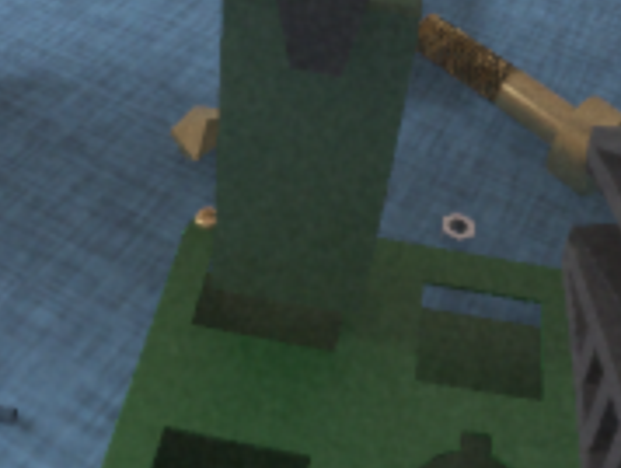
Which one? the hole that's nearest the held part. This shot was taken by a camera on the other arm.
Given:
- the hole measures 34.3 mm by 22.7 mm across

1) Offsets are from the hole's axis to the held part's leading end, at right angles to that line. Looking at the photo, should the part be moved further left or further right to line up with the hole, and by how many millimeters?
Further left, 4.0 mm
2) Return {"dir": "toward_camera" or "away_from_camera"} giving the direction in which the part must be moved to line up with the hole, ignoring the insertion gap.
{"dir": "toward_camera"}
